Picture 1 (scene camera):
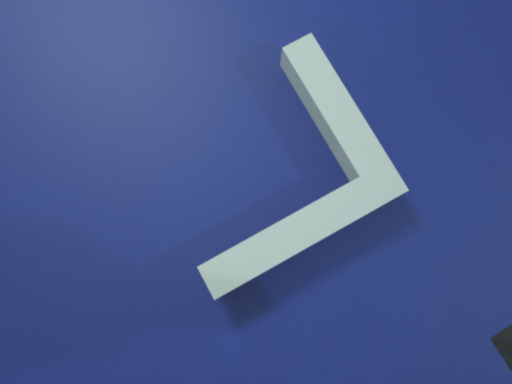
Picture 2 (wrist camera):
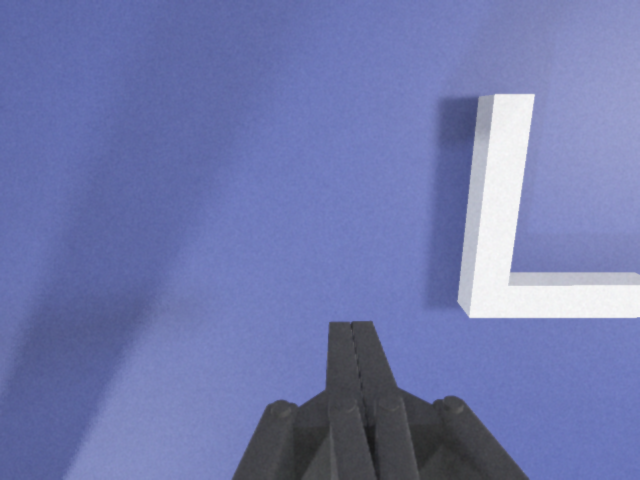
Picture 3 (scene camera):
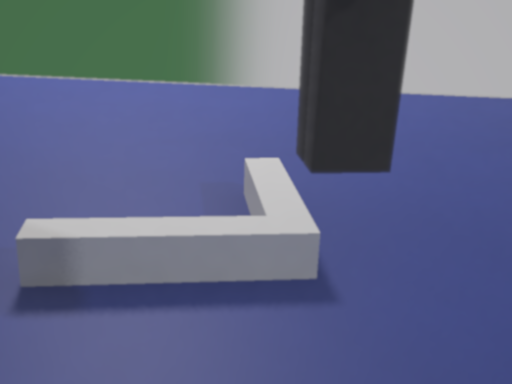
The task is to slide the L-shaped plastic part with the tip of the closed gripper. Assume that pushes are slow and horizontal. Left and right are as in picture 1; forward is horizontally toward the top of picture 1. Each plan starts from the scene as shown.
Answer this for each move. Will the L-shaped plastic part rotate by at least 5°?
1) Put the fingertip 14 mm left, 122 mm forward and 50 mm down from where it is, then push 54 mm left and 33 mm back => Yes
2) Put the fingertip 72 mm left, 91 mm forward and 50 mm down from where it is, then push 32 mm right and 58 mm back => No
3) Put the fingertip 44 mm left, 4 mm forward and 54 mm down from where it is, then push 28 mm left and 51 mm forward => Yes
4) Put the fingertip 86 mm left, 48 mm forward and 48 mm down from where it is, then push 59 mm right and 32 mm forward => No
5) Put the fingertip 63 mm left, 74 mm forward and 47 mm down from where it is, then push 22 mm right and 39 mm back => No
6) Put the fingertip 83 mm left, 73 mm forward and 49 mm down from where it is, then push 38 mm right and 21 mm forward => Yes
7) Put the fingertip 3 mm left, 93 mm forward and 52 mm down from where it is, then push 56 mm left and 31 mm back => No
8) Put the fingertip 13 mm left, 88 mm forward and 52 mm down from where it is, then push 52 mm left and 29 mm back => No
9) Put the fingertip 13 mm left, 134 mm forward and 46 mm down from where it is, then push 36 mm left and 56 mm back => No
